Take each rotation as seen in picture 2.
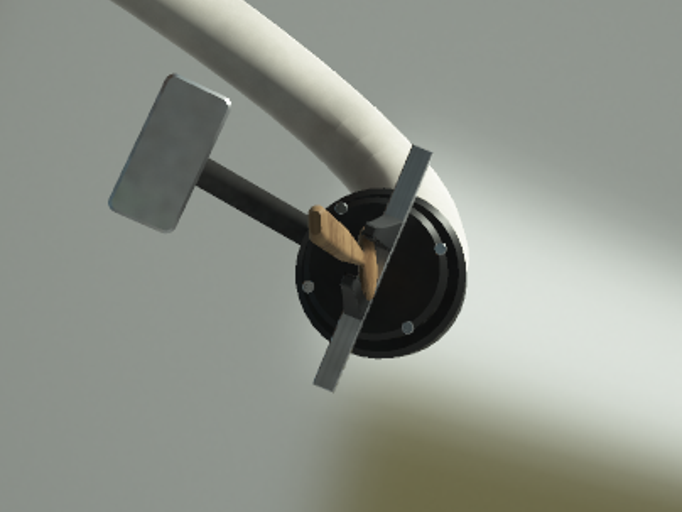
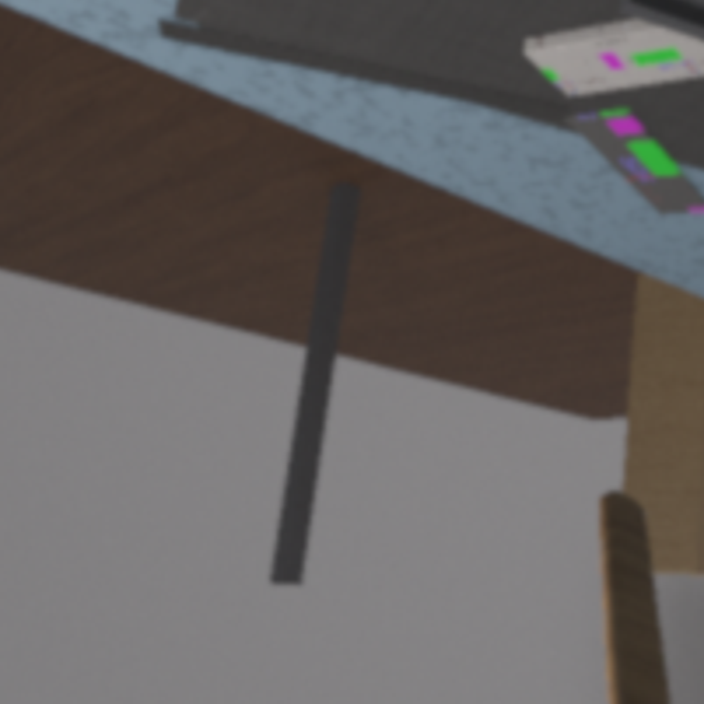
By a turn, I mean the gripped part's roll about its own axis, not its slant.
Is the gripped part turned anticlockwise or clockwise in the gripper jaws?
clockwise

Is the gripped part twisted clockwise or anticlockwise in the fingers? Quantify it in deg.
clockwise, 26°
